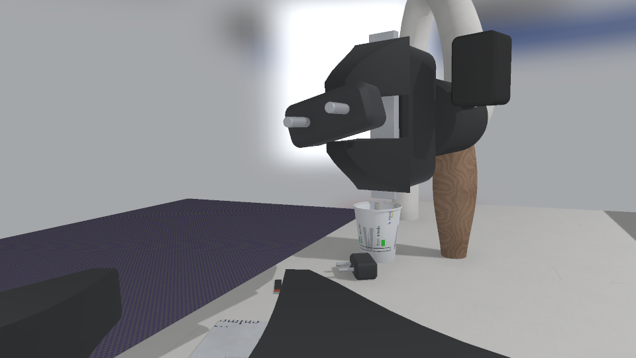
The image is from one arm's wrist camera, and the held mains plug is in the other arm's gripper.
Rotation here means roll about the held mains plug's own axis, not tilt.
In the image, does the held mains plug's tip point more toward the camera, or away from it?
toward
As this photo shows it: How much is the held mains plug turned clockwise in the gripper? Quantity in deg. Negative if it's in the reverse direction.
-15
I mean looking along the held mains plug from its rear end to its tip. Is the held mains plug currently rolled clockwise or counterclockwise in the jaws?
clockwise
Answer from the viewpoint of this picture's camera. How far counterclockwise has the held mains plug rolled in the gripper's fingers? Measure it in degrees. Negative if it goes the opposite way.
15
